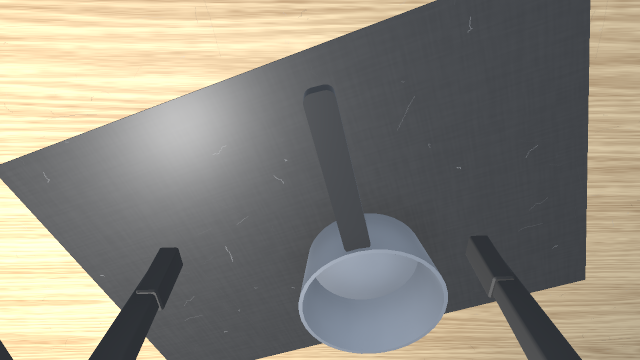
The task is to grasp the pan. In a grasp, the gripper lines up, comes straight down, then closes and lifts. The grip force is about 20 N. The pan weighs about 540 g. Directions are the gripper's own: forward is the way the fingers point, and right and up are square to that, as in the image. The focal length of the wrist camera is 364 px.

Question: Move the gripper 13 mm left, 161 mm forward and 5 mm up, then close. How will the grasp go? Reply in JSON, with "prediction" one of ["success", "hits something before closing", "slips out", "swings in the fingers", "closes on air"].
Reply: {"prediction": "swings in the fingers"}

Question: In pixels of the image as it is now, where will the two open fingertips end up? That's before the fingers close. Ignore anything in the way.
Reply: (233, 96) and (365, 90)
